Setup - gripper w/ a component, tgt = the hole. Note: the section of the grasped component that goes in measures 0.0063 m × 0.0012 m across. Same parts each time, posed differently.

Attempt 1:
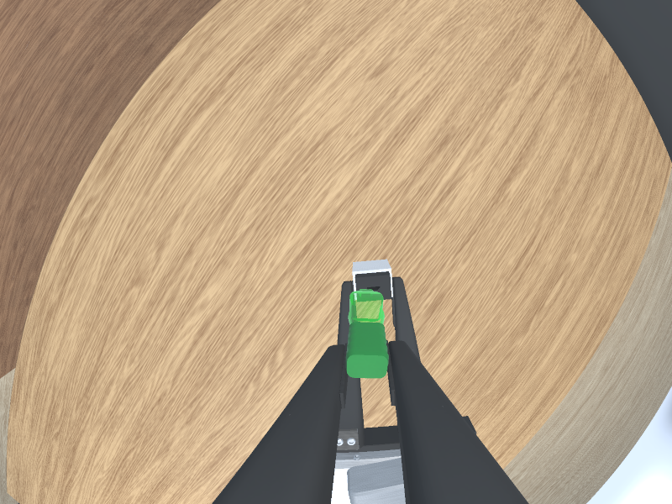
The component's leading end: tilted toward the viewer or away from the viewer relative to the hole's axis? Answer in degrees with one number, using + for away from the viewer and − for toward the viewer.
-1
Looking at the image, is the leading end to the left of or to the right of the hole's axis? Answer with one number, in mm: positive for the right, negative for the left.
-4.0
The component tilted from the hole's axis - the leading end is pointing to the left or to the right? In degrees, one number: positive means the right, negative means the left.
+1
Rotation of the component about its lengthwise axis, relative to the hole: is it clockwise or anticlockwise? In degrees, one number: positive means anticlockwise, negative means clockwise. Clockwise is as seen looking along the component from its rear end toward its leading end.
-7

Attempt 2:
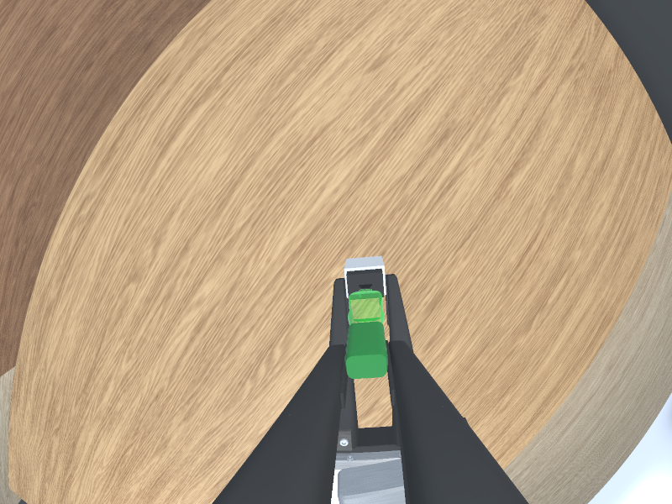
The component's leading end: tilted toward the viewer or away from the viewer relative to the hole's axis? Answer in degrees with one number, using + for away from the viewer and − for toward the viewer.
0
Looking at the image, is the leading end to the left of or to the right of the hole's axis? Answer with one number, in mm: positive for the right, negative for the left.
0.0
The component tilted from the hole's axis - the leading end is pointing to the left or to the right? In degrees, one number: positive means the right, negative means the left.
0
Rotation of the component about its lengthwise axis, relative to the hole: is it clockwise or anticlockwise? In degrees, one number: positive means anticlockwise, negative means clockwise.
0

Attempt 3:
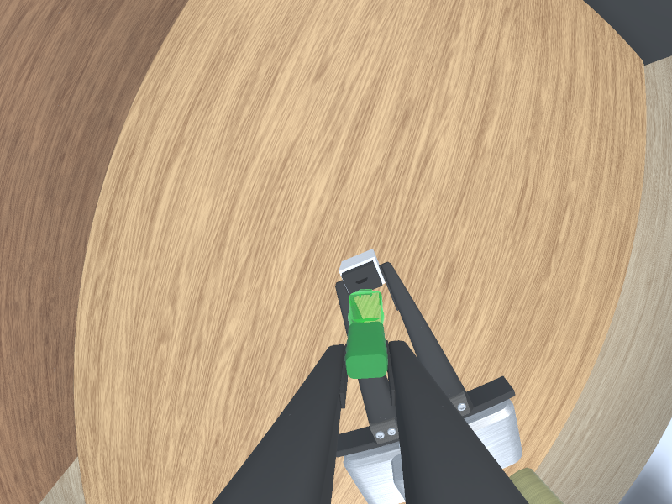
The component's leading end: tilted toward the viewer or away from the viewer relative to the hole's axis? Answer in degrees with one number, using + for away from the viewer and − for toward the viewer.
0
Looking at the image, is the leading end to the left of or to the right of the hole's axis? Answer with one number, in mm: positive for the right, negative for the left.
+1.8
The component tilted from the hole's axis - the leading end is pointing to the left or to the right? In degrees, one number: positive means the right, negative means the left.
0
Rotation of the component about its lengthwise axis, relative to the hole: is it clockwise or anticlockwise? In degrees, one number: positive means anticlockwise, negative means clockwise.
-18

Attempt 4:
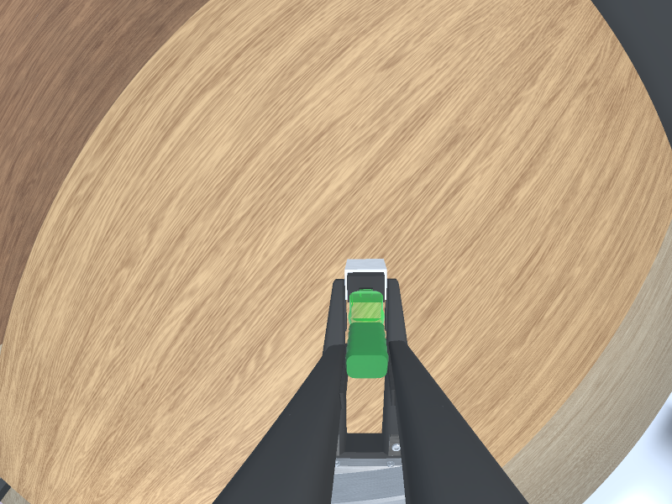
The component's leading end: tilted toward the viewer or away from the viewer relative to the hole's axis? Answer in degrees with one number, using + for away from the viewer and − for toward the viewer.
0
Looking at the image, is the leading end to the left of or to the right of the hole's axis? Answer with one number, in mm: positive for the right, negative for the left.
0.0
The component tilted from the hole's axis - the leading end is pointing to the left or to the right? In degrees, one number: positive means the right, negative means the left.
0
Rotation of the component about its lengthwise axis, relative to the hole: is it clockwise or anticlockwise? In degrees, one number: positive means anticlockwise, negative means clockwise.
0

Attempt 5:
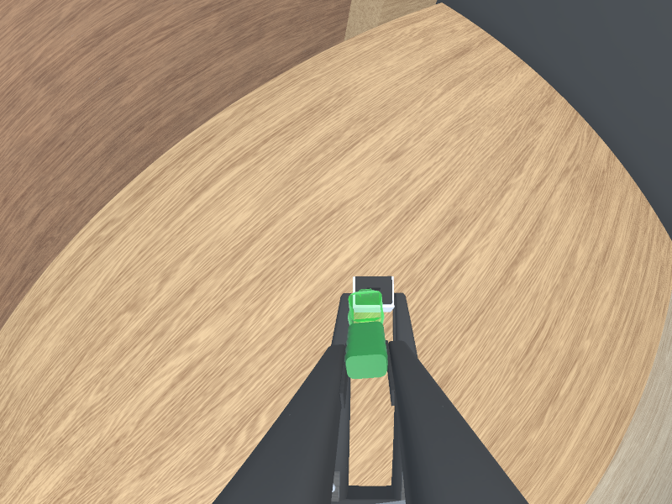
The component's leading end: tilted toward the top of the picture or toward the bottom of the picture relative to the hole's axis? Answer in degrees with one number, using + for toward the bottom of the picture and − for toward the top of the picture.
-27
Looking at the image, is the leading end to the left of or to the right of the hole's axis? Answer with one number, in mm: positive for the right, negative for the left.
-4.1
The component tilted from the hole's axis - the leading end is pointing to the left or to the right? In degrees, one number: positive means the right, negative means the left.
0
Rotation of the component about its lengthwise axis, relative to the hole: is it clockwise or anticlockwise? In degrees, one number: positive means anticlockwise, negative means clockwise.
+5

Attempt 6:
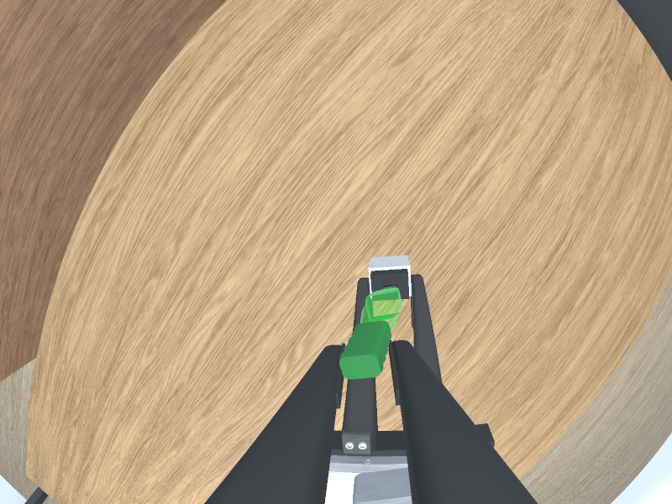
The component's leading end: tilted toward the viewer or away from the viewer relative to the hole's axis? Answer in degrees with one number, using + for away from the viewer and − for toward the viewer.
-1
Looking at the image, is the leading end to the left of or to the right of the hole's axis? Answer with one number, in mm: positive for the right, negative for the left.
-0.2
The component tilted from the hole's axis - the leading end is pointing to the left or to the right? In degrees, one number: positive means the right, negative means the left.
+6
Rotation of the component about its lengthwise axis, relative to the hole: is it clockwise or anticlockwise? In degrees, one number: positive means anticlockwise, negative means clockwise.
+9
